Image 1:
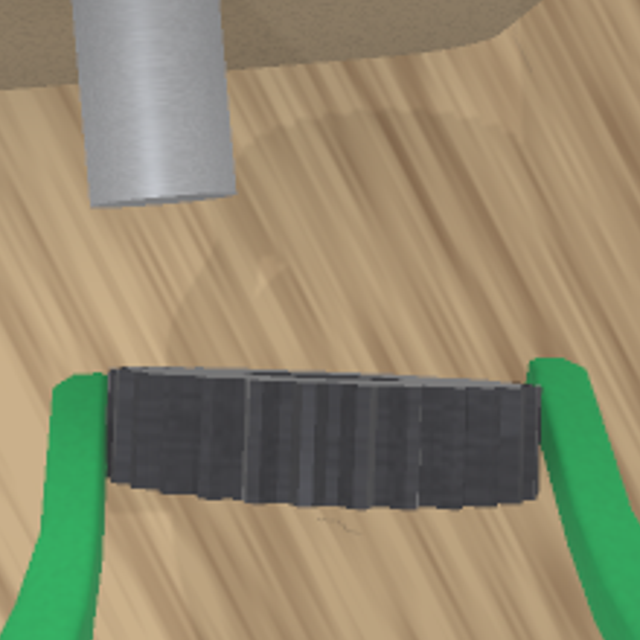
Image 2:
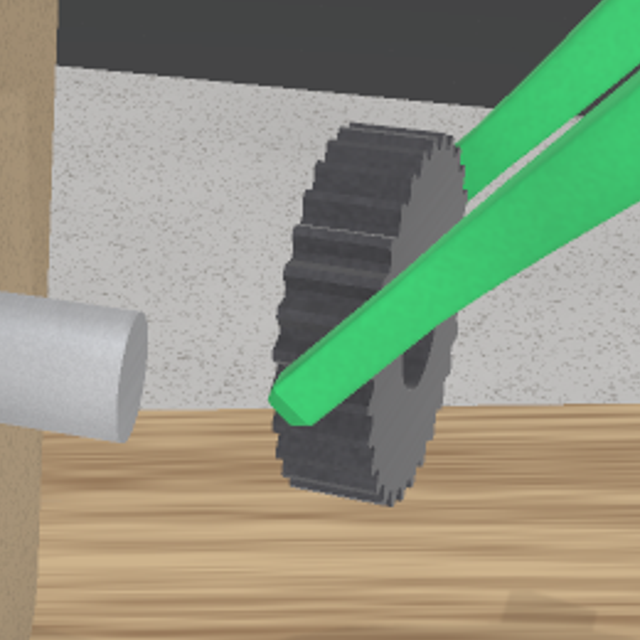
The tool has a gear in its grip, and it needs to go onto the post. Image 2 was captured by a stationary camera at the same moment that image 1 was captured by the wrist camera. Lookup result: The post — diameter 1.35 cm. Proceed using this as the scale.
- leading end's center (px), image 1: [323, 376]
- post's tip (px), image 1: [163, 200]
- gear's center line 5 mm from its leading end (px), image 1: [321, 433]
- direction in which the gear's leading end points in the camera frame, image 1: [0.04, -1.00, 0.05]
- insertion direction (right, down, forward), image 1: [-0.09, -1.00, 0.01]
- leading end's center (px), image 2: [328, 306]
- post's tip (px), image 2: [132, 377]
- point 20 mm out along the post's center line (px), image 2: [335, 408]
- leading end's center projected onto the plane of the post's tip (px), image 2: [163, 283]
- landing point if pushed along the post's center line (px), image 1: [305, 185]
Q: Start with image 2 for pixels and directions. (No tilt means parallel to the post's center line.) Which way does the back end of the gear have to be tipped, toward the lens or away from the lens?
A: Away from the lens
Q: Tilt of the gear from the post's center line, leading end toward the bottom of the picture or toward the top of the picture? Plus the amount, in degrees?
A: 1° up
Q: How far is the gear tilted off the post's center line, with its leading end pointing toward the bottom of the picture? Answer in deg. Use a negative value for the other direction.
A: -1
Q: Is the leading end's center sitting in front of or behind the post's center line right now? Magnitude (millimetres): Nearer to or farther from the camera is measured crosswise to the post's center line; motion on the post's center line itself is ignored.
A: 9 mm behind
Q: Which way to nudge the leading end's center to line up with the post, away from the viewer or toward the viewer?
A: toward
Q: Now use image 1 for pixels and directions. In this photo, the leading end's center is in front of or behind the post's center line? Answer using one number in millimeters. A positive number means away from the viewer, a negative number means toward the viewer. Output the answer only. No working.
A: -5
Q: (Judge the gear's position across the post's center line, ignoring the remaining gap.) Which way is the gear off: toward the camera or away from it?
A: Toward the camera, 5 mm.
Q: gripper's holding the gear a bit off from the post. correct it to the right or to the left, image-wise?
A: to the left
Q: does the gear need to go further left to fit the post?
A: yes
